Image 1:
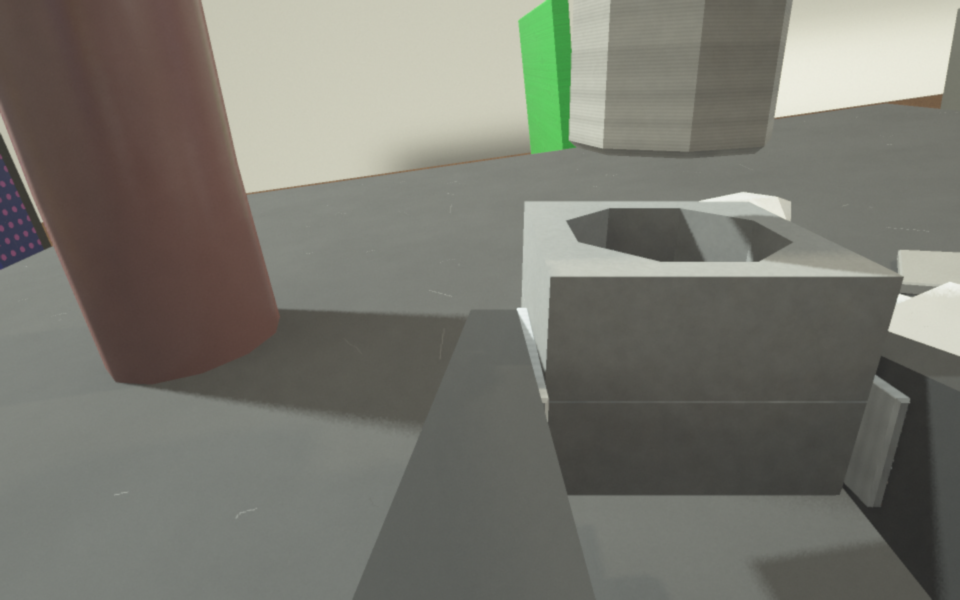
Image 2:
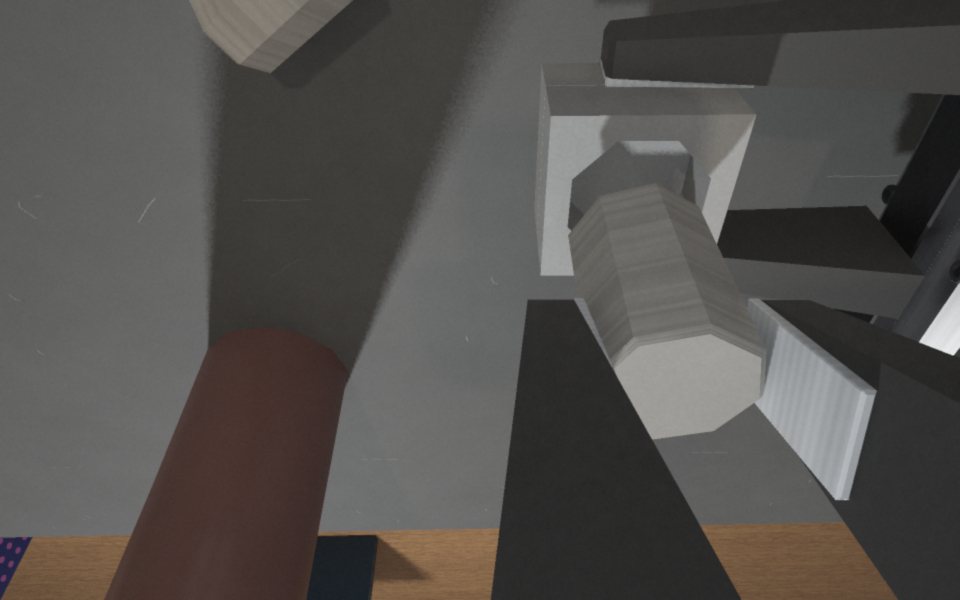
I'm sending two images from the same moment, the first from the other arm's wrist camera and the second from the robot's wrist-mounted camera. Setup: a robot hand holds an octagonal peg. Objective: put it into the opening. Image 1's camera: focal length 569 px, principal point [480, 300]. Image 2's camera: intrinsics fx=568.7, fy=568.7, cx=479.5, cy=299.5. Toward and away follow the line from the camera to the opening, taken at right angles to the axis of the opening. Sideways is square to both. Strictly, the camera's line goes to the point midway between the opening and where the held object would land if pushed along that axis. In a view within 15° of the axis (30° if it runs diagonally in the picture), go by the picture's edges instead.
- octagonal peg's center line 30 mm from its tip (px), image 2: [670, 362]

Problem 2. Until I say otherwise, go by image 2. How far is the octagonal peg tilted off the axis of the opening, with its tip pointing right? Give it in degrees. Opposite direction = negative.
1

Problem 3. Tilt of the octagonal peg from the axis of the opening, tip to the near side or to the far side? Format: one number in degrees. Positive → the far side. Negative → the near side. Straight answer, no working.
-1

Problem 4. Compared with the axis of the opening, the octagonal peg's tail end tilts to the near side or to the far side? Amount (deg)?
far side, 1°
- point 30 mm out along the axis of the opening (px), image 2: [672, 304]
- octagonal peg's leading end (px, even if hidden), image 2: [634, 239]
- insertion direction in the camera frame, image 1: [0.00, 0.93, 0.37]
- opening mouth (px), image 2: [636, 203]
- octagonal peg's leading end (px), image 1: [667, 146]
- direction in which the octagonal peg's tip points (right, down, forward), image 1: [0.03, 0.93, 0.37]
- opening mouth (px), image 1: [671, 230]
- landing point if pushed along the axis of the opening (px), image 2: [624, 209]
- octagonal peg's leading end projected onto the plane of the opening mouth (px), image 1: [657, 226]
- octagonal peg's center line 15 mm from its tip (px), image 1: [679, 14]
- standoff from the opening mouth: 10 mm

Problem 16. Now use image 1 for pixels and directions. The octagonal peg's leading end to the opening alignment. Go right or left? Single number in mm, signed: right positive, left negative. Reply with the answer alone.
2

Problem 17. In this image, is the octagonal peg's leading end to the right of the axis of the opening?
no
